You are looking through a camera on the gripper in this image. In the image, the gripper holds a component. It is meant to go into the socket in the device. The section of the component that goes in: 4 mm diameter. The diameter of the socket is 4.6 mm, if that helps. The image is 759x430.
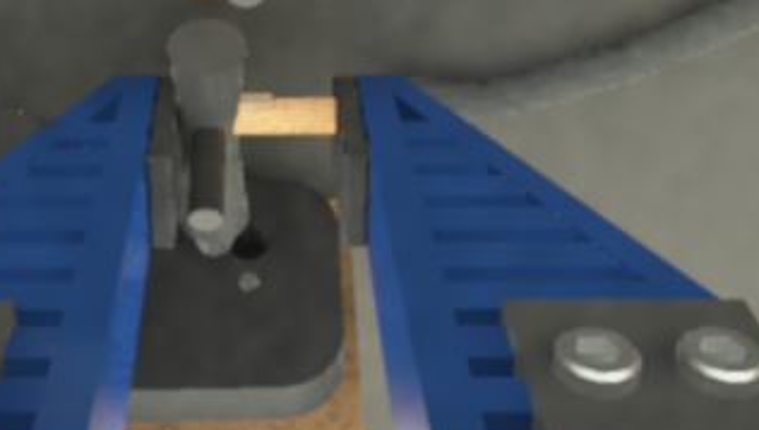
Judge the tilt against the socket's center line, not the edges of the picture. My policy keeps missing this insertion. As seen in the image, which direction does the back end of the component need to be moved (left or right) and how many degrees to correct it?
Left, 2 degrees

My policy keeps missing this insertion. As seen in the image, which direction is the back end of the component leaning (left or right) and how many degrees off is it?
Right, 2 degrees

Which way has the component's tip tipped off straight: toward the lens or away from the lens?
Toward the lens, by 2°.

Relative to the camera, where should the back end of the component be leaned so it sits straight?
Toward the camera
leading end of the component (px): (214, 241)
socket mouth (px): (249, 243)
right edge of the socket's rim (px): (268, 241)
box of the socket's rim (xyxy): [229, 227, 268, 260]
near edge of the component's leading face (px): (216, 256)
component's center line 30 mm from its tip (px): (207, 56)
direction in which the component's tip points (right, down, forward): [0.01, 0.75, 0.66]
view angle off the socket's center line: 34 degrees
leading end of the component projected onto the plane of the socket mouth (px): (215, 246)
